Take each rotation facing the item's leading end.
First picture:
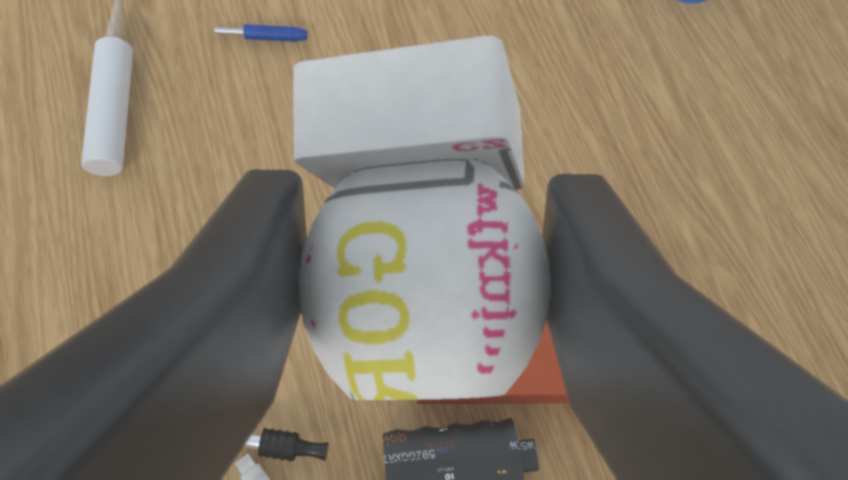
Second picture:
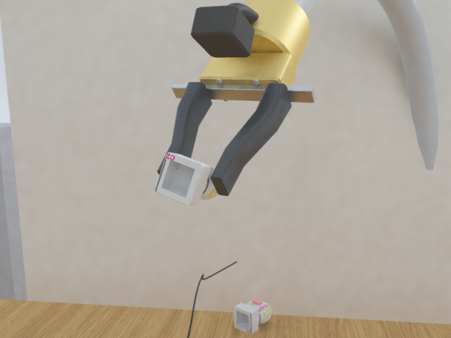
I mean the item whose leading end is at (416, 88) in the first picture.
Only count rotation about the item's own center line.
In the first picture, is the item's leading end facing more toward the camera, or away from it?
away

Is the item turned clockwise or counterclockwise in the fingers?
clockwise

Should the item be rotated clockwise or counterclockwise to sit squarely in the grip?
counterclockwise
